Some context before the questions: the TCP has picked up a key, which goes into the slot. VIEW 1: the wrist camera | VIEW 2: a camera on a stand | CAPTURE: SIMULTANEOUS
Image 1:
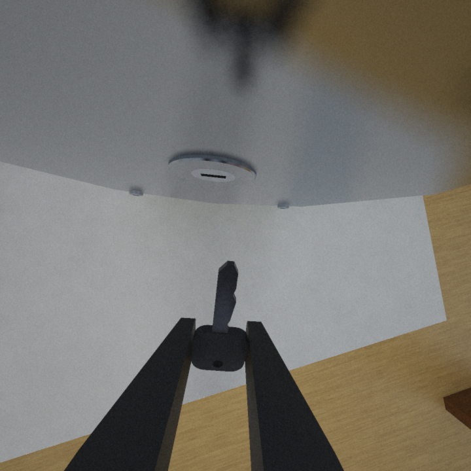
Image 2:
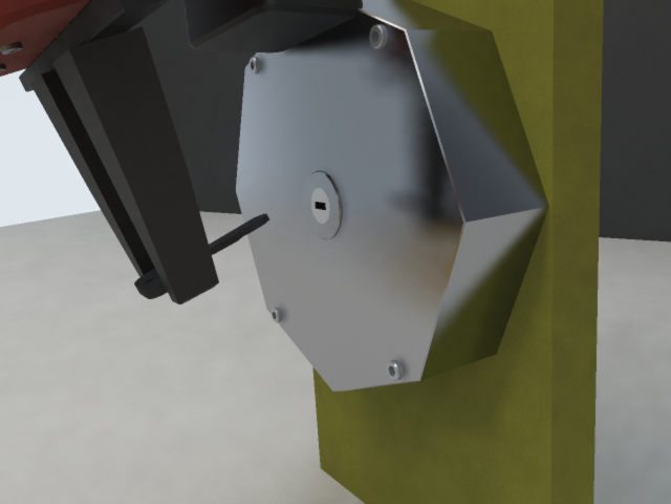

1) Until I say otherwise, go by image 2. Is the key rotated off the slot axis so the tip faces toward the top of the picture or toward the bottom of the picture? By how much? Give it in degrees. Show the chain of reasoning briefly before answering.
Tip at (267, 216)
30 mm back along its center line: (188, 263)
If it were straight, that would be at (178, 230)
The difference has a component of 34.7 px toward the bottom of the picture
At about 3.27 px/mm, that's 34.7 / 3.27 = 10.6 mm
Its tail end leans asin(10.6 / 30) = 21° that way, so its tip points toward the top of the picture
Answer: Up, 21°
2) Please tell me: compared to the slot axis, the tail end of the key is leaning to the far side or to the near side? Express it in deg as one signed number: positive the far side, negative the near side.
+5
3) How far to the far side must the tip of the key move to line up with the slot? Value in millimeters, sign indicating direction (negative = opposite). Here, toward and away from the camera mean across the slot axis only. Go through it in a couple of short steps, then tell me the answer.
Image 2: tip at (267, 216), slot at (320, 205)
Image 1: tip at (230, 262), slot at (213, 175)
Let g be the gap along the axis, d the offset away from image 2's camera, and s the offset downward in image 2
s ≈ 0.9 mm
In image 2 it looks 17.8 mm out along the axis: 0.86 g + 0.51 d = 17.8
In image 1 it looks 6.9 mm across the axis (right is positive): -0.98 d + 0.21 s = 6.9
Solving: g = 24.8 mm, d = -6.8 mm
Answer: +6.8
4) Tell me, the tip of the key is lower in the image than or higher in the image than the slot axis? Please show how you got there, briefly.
Tip at (267, 216), slot at (320, 205)
Gap along the axis ≈ 24.9 mm
Pushed straight in, it lands at (330, 206)
Its miss has a component of 2.6 px toward the bottom of the picture
Scale that way ≈ 2.85 px/mm
Offset = 2.6 / 2.85 = 0.9 mm
Answer: Lower
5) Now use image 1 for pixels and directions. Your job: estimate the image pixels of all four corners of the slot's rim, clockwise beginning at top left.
(200, 173), (226, 175), (225, 178), (201, 175)
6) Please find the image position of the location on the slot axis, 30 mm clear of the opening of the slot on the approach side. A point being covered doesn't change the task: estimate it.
(205, 278)
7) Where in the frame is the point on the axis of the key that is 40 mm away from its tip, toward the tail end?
(218, 355)
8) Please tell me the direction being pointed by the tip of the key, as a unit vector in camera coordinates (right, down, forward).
[0.13, -0.92, -0.37]
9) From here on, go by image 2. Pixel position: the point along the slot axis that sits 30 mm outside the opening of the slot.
(243, 217)
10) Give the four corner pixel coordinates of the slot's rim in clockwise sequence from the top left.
(314, 201), (325, 202), (326, 210), (315, 208)
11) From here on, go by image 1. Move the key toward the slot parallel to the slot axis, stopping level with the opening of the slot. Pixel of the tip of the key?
(237, 178)
